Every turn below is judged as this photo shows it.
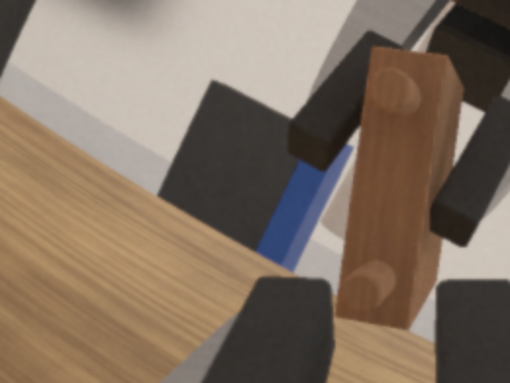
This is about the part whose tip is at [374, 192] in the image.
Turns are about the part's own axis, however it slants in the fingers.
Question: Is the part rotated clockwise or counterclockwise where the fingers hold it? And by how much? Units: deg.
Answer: counterclockwise, 20°
